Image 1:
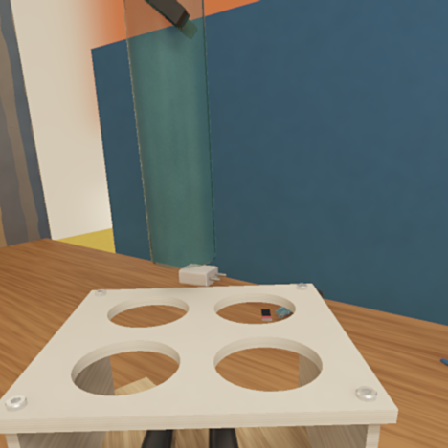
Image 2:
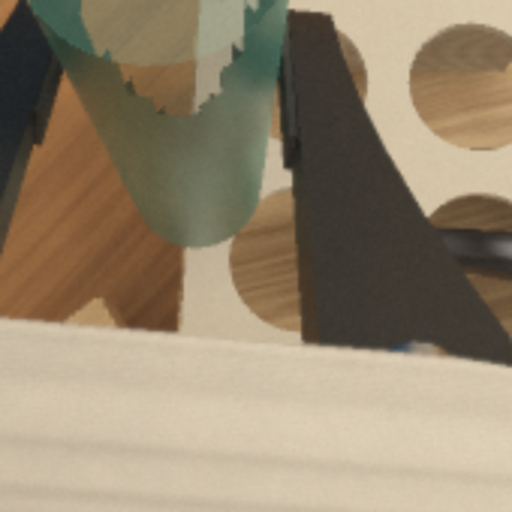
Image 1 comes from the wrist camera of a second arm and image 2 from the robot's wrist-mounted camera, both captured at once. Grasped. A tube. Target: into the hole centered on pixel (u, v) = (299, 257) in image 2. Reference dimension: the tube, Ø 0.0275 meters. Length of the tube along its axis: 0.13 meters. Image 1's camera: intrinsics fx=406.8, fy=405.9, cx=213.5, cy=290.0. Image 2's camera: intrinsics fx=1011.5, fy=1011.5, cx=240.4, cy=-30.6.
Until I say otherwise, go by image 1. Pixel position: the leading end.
(184, 259)
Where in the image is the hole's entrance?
(148, 310)
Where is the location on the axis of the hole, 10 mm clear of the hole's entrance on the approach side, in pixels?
(146, 286)
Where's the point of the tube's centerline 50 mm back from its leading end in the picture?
(174, 133)
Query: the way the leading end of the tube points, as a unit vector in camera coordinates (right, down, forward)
[0.05, 0.93, 0.37]
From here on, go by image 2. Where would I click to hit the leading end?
(197, 182)
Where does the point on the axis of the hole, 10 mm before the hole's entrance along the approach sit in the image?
(300, 250)
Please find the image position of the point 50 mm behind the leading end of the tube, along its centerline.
(187, 126)
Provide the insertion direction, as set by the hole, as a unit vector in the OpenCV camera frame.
[0.02, 0.40, 0.92]
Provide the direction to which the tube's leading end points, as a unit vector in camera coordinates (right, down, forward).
[-0.01, 0.38, 0.92]
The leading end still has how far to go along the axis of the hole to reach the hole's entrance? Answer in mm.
14 mm
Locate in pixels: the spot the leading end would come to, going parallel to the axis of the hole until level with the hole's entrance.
(201, 194)
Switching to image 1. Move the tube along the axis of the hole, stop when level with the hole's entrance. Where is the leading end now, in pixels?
(186, 289)
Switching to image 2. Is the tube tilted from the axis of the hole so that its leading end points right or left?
left
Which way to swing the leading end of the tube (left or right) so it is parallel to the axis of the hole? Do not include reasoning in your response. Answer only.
right
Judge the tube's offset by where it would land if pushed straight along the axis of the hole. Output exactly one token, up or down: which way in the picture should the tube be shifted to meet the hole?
down
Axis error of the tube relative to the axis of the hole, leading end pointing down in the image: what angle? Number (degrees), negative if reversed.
-0.9
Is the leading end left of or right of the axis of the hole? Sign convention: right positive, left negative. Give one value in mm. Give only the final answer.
-22
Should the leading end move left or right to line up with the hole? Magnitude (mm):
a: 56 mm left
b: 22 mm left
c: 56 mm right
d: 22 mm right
d
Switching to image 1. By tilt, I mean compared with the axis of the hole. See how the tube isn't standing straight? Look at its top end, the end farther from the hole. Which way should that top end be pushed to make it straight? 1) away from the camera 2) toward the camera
1
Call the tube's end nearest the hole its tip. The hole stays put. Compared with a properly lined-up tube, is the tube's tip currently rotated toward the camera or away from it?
The tip is rotated 1.7° away from the camera.
